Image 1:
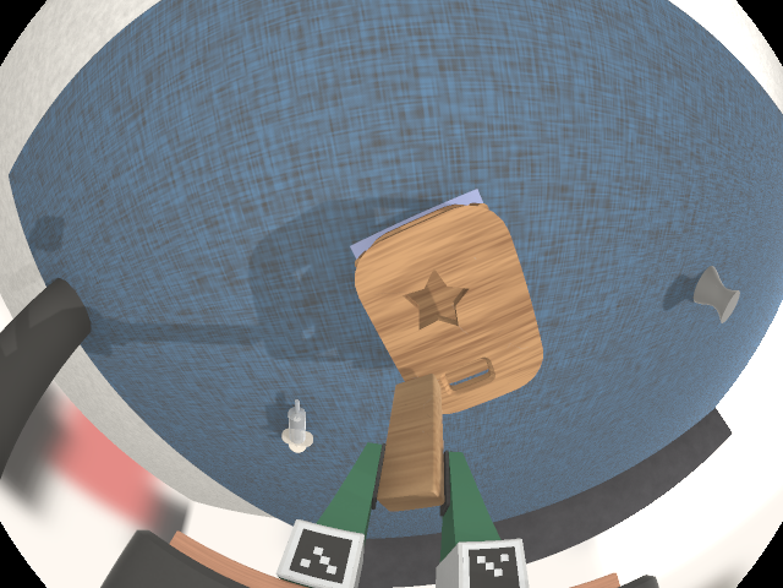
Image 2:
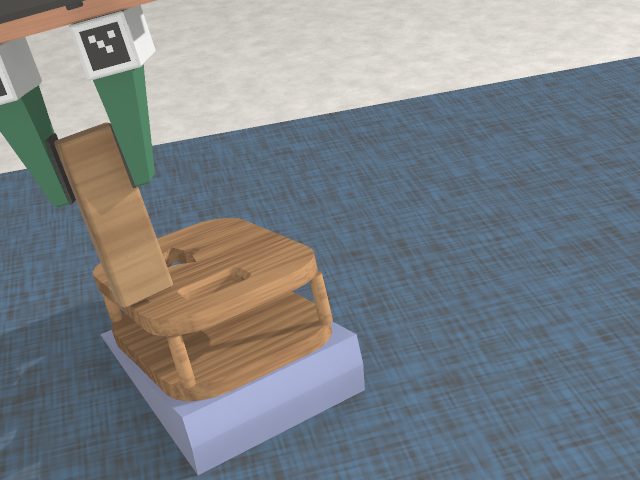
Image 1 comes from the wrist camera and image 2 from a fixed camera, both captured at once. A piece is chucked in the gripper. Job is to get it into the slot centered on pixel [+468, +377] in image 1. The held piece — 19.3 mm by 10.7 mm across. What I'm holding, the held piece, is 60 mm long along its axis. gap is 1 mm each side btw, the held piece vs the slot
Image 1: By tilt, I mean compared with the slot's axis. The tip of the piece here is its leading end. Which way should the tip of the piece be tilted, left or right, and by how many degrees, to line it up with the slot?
Left, 3 degrees
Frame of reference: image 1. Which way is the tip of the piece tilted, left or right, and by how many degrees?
Right, 3 degrees
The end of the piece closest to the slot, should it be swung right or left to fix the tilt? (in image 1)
It should be swung left.
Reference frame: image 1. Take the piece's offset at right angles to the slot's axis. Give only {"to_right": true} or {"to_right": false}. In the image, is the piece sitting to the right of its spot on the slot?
{"to_right": false}
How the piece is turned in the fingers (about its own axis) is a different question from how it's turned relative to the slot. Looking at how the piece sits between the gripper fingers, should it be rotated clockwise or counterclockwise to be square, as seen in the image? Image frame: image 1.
Clockwise
